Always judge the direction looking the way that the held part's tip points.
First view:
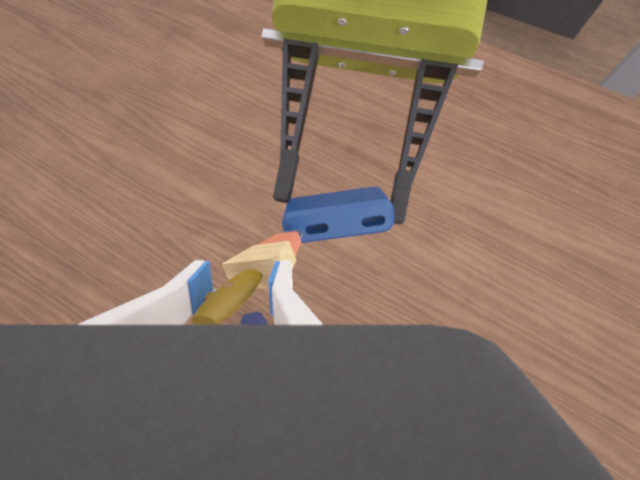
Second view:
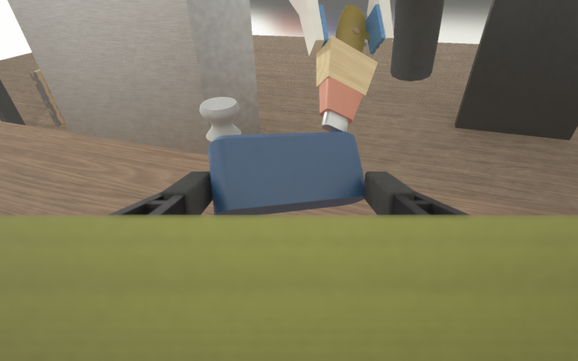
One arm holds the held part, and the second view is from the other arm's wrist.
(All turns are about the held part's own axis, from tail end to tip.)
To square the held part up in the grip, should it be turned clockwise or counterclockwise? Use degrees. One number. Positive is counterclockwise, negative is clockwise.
-18

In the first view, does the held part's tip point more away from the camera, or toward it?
away

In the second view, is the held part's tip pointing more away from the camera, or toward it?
toward

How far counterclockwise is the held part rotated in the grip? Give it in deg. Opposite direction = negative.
18
